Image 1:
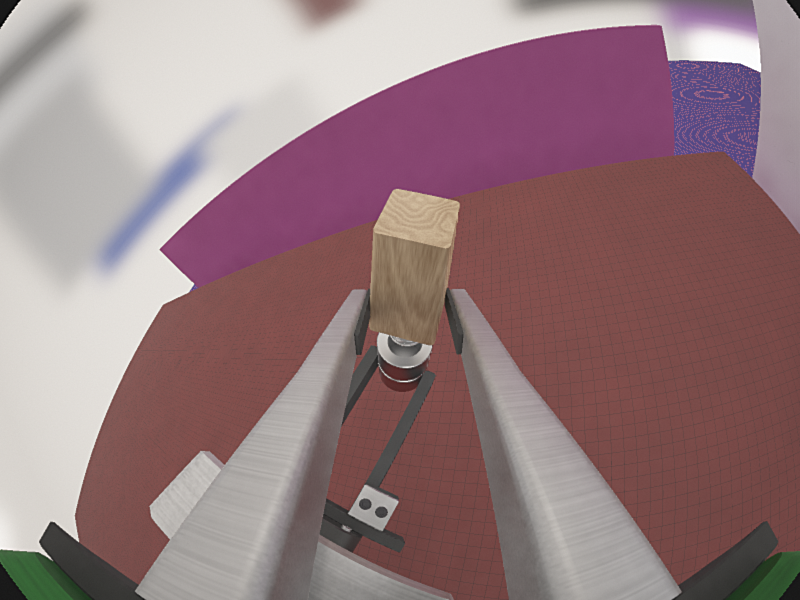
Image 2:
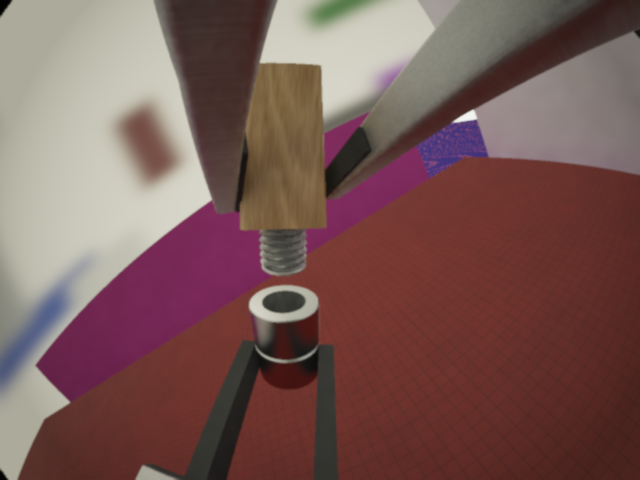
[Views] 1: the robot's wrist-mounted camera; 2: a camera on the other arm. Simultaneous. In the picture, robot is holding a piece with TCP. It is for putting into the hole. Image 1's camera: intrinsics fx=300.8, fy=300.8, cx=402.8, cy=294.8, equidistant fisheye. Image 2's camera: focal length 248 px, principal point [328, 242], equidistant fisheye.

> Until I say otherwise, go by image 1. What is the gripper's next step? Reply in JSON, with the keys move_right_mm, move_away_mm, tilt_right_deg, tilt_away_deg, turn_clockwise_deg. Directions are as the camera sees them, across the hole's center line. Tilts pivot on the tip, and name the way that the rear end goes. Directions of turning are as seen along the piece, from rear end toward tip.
{"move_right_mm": -0.3, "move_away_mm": 2.8, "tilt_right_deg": 0, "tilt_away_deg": 2, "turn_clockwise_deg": 0}
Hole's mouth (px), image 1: [405, 341]
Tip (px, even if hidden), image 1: [406, 330]
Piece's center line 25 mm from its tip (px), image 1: [410, 298]
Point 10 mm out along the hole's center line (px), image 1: [406, 331]
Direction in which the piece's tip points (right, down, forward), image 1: [-0.04, 0.56, 0.83]
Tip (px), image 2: [283, 266]
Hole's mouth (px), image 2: [283, 301]
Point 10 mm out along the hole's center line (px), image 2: [282, 277]
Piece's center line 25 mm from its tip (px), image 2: [282, 194]
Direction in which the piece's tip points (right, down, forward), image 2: [-0.04, 0.94, 0.33]
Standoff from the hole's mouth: 15 mm
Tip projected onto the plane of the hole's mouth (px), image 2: [286, 304]
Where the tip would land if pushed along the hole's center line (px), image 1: [405, 346]
